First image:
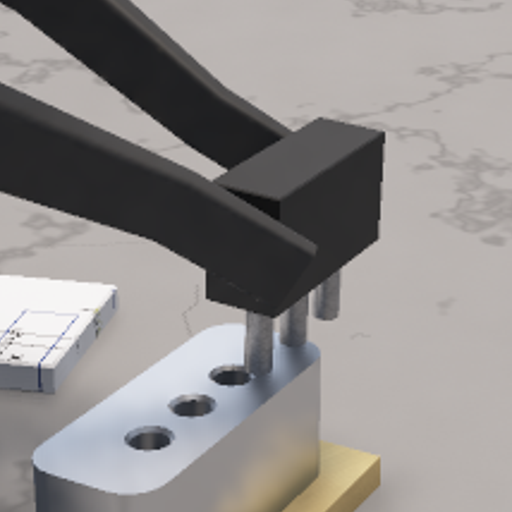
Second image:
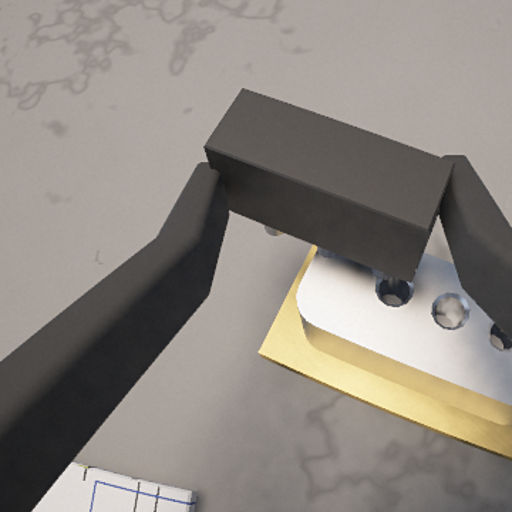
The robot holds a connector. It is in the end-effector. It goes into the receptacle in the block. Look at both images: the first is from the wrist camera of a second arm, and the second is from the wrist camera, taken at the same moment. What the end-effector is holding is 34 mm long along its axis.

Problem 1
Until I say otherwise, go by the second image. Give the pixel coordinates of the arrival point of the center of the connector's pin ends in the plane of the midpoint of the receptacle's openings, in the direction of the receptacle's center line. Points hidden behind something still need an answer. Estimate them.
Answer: (328, 247)
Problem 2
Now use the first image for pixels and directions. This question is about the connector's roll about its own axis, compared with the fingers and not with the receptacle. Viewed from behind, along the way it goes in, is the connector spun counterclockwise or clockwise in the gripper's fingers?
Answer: clockwise
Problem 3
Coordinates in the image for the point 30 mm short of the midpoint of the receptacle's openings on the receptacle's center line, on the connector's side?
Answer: (187, 231)
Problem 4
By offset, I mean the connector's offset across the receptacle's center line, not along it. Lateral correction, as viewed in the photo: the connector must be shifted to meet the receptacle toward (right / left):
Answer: Left
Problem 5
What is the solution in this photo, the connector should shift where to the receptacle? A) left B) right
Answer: A
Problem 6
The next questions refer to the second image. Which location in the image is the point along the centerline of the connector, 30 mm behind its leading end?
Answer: (328, 167)
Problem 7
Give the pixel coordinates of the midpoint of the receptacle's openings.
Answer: (450, 311)
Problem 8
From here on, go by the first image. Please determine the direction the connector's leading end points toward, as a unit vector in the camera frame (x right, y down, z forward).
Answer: [-0.05, 0.92, 0.39]
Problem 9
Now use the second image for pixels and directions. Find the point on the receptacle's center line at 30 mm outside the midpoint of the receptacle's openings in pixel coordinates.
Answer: (484, 255)
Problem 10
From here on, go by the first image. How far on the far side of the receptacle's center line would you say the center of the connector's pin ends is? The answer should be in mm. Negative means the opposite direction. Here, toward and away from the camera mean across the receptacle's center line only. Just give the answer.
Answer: 22.1
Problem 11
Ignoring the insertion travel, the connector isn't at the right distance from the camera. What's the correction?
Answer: Bring it closer to the camera.
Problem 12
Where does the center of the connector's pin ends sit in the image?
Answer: (293, 340)
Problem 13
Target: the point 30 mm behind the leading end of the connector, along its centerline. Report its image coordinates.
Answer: (299, 179)
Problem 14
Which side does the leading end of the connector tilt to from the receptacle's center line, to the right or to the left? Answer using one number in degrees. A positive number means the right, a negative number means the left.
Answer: -2
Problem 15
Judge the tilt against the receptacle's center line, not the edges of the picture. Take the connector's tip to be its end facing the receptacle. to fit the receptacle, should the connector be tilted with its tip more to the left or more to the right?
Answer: right
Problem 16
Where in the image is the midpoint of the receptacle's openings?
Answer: (192, 405)
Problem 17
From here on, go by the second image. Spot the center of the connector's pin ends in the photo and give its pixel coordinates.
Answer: (328, 247)
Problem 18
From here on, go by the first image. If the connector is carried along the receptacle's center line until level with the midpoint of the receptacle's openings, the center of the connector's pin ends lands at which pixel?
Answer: (293, 342)
